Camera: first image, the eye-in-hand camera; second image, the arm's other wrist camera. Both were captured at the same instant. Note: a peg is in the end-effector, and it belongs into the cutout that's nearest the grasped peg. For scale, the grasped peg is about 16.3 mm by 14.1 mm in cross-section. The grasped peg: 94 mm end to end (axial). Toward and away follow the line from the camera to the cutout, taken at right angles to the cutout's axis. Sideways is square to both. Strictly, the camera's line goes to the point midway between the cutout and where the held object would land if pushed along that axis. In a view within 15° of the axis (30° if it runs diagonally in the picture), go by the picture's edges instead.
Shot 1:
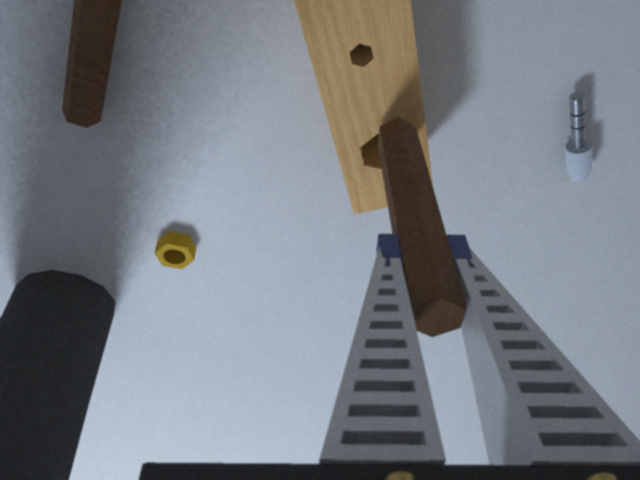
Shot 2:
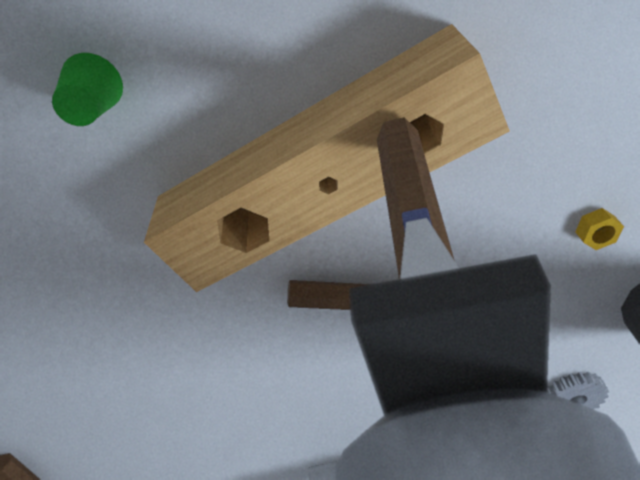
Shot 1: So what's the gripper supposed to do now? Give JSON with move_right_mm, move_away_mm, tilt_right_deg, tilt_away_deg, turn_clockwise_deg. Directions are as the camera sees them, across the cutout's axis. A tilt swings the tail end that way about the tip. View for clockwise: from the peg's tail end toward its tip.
{"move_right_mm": -7.3, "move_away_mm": 8.4, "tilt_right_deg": 1, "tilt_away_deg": 5, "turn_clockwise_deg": -15}
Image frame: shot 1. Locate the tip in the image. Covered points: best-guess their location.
(396, 135)
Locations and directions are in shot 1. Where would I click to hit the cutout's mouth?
(381, 152)
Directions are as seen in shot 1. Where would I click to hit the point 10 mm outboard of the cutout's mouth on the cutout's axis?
(384, 167)
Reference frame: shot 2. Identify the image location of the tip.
(396, 134)
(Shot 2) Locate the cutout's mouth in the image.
(422, 135)
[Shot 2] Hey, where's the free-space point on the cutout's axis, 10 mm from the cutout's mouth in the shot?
(428, 147)
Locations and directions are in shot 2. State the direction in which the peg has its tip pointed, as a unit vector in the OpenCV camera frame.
[0.00, -0.66, 0.75]
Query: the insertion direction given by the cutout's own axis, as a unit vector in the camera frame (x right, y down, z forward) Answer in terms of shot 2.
[-0.08, -0.61, 0.79]
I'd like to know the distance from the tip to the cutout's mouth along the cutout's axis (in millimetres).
2.4 mm
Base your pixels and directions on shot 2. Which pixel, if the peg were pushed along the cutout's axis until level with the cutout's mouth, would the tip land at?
(395, 131)
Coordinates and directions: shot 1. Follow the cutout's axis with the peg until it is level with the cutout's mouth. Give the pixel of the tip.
(395, 131)
